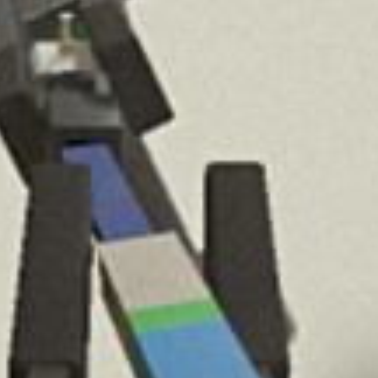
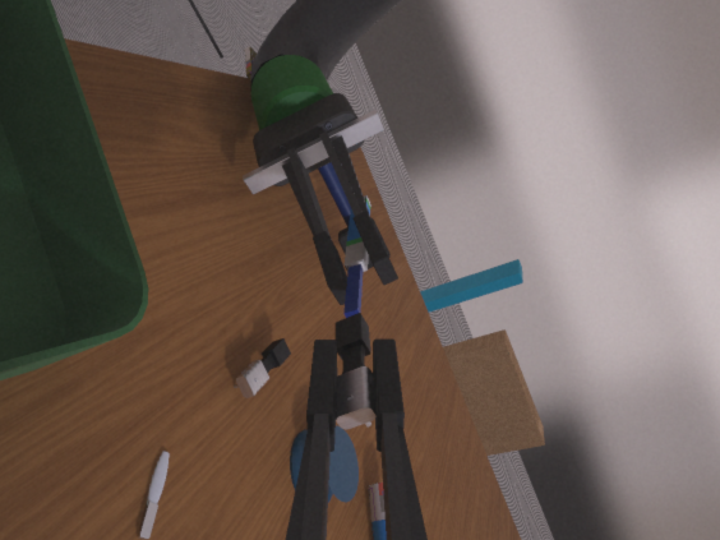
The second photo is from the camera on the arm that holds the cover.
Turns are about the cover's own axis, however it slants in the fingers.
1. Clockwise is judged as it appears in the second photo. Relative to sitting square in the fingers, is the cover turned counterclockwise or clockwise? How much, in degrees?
counterclockwise, 26 degrees

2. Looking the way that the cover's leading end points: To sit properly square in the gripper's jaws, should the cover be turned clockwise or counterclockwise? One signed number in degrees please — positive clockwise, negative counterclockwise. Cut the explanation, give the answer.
+26
